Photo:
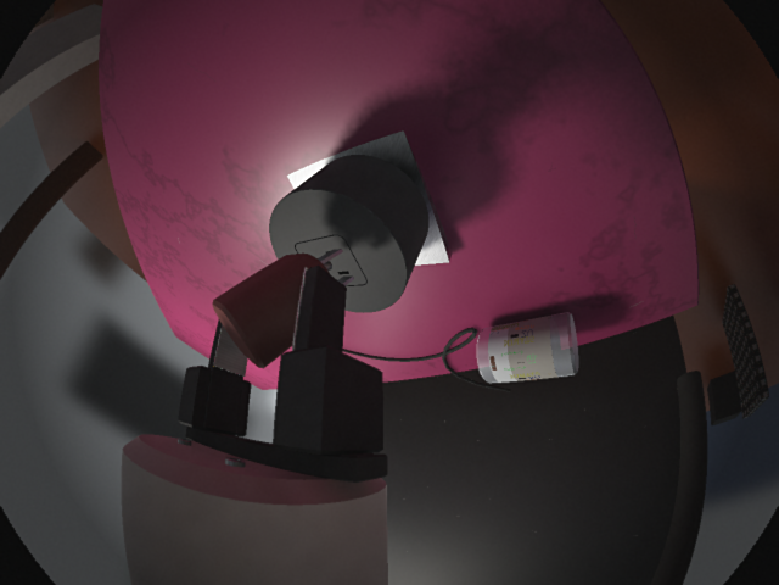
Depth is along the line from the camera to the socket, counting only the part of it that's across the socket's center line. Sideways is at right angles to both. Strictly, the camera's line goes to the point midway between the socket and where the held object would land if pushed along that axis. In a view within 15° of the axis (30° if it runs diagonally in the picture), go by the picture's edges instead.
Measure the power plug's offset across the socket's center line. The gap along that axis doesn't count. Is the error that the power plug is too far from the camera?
No
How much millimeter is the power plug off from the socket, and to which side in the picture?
2.8 mm to the right
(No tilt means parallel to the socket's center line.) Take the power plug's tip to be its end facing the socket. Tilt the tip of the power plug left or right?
Left
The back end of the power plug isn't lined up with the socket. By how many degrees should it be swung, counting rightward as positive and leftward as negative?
+19°
